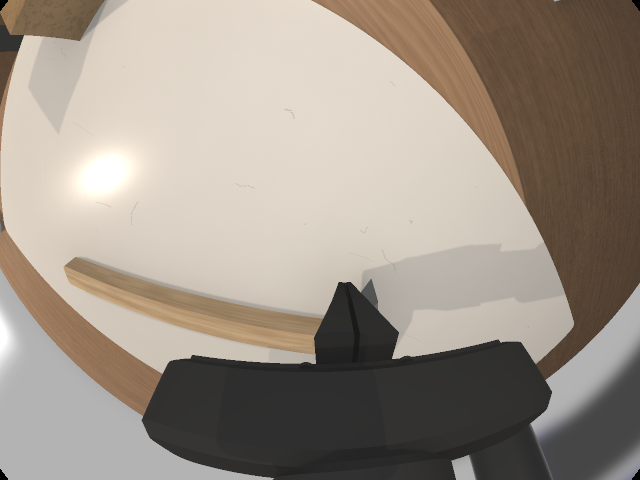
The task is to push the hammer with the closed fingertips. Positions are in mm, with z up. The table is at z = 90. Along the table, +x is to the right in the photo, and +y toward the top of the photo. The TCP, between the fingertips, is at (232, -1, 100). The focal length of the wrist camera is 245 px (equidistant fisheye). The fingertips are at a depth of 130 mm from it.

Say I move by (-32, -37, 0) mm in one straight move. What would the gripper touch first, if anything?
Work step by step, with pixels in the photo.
Path of the gripper's tip: (344, 295) to (290, 339)
Height above the table: 10 mm to 10 mm
After 21 mm, a finger hits the hammer at (313, 335).
Answer: The hammer
